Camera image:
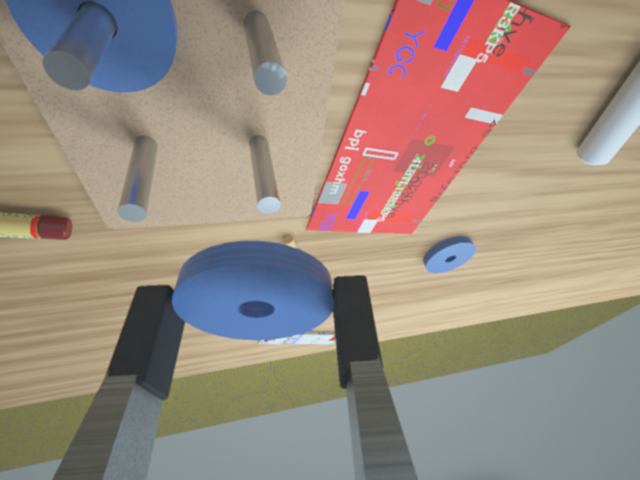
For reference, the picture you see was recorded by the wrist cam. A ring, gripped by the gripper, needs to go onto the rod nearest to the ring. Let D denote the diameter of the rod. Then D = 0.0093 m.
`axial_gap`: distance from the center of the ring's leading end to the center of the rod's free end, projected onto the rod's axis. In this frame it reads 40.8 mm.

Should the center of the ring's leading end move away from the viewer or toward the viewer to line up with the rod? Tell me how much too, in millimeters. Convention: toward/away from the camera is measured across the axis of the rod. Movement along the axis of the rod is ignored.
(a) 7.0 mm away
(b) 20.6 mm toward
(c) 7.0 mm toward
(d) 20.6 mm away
a
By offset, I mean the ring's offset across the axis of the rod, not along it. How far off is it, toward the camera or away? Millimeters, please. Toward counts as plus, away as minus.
+7.0 mm
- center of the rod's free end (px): (269, 205)
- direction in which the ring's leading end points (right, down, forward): [-0.06, -0.77, 0.63]
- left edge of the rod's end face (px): (257, 206)
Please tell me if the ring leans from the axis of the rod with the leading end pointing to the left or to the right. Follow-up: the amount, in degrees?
9 degrees right
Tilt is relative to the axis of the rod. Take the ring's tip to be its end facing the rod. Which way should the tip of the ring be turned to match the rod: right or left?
Left
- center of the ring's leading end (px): (258, 286)
